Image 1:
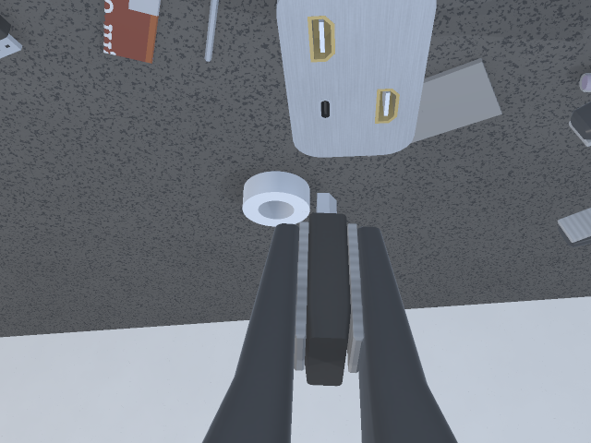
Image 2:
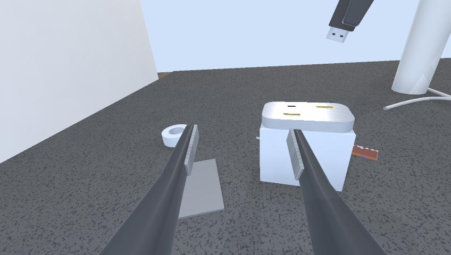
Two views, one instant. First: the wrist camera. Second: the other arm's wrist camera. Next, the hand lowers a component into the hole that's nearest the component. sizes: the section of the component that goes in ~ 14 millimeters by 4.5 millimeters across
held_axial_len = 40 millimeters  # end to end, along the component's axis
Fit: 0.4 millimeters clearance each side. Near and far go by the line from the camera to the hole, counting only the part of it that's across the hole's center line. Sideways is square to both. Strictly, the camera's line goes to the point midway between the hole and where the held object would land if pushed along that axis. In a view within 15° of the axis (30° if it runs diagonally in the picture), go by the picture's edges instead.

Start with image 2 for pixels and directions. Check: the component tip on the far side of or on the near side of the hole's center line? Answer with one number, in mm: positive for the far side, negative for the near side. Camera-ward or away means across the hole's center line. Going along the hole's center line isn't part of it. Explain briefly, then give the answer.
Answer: Image 2: tip at x=334, y=40, hole at x=324, y=107
Image 1: tip at x=325, y=215, hole at x=322, y=39
Let g be the gap along the axis, d the offset away from image 2's camera, and s the offset to the right in image 2
s ≈ -0.2 mm
In image 2 it looks 54.5 mm out along the axis: 0.93 g + 0.36 d = 54.5
In image 1 it looks -0.2 mm across the axis (right is positive): -0.99 d + 0.17 s = -0.2
Solving: g = 58.5 mm, d = 0.2 mm
So: 0.2

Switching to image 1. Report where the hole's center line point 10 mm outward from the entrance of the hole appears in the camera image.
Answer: x=322, y=65

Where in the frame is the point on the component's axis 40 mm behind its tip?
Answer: x=326, y=361

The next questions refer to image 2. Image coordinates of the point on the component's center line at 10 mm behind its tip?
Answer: x=340, y=27

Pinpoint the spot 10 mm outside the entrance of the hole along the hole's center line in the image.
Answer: x=326, y=97

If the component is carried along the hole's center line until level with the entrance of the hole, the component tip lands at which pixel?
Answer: x=324, y=107

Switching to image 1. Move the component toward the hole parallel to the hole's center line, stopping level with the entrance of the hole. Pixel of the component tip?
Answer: x=321, y=40

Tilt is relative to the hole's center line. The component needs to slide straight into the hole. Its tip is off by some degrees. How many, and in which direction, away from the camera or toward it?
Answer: 17 degrees, away from the camera.

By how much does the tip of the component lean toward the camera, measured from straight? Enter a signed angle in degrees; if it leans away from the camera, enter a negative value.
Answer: -17°
